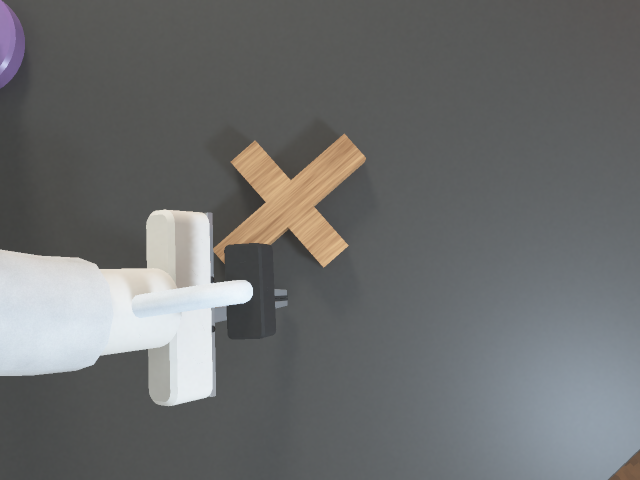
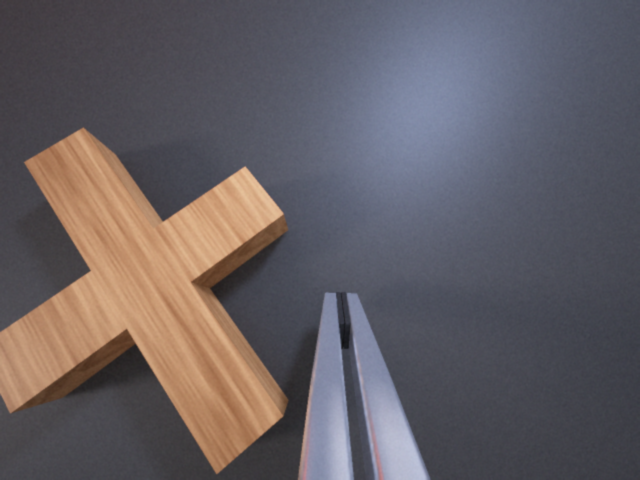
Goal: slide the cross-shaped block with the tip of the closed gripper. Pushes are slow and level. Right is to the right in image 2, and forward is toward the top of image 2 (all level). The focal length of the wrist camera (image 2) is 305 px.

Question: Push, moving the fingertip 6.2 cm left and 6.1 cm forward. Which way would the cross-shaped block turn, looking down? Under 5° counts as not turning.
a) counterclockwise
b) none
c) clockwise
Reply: a

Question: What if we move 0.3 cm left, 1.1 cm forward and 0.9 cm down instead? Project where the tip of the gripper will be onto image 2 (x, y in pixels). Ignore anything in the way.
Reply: [331, 280]

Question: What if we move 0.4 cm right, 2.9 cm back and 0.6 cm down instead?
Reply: [350, 378]

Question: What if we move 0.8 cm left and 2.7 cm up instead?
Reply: [323, 298]

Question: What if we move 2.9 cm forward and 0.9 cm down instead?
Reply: [337, 239]

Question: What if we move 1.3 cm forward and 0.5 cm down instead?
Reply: [338, 272]
